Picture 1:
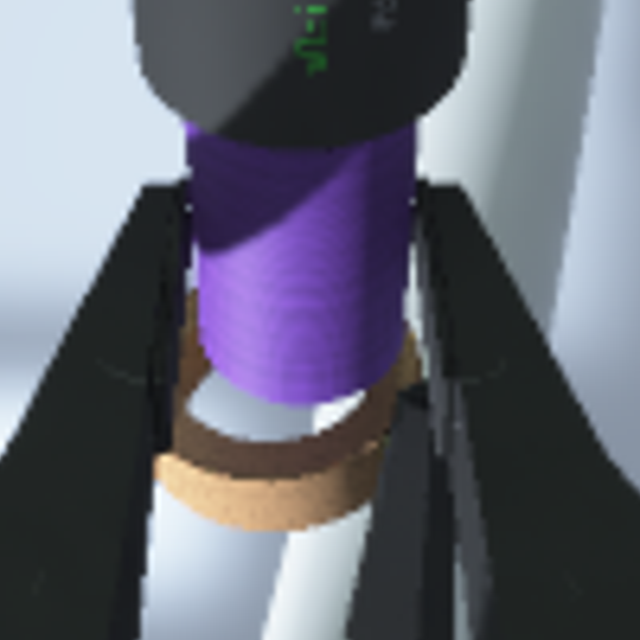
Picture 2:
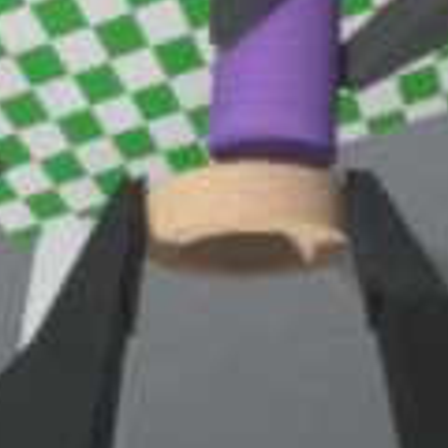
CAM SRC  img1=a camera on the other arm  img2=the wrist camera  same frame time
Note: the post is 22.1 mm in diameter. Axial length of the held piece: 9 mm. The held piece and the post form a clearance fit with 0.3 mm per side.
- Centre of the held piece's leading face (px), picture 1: (274, 362)
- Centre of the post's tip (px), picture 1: (302, 322)
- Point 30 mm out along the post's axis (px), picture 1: (303, 483)
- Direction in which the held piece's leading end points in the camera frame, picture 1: [-0.10, -0.79, -0.60]
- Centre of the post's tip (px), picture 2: (270, 154)
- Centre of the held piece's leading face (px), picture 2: (246, 200)
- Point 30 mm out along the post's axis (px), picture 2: (258, 334)
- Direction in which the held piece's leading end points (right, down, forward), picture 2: [-0.01, -0.91, 0.42]
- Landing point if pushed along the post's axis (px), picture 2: (250, 152)
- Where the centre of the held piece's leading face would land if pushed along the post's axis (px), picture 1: (273, 312)

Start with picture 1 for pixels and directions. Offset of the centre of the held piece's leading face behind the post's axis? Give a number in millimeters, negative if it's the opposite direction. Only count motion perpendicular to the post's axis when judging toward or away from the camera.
2

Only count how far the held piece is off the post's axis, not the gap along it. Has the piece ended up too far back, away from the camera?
Yes

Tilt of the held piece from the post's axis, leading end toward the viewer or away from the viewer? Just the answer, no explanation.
Away

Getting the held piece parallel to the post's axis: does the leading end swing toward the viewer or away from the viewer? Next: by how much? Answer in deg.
4 deg toward

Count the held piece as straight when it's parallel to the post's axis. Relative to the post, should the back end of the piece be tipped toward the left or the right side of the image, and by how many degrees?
Toward the left side, 5 degrees

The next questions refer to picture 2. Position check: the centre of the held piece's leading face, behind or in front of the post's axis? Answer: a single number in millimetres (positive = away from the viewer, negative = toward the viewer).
0

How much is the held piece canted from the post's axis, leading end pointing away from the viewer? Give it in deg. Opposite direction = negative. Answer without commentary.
1
